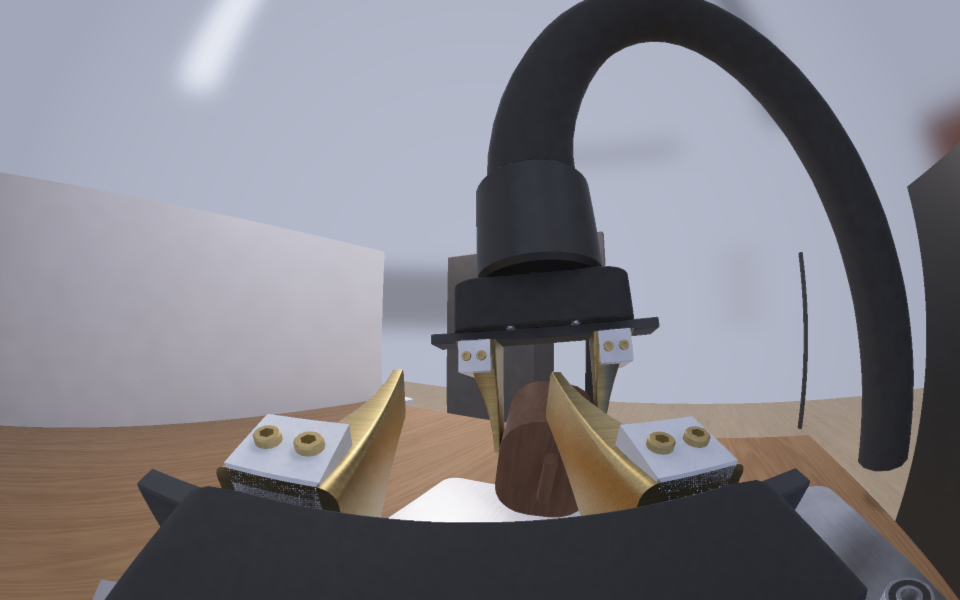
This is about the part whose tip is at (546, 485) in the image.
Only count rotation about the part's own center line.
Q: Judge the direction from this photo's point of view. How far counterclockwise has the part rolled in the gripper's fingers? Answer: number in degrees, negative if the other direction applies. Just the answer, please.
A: -11
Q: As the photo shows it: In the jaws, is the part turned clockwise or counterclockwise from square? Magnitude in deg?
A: 11° clockwise
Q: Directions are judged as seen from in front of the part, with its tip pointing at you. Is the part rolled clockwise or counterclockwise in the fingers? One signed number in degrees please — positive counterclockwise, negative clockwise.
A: -11
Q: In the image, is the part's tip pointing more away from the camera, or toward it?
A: toward
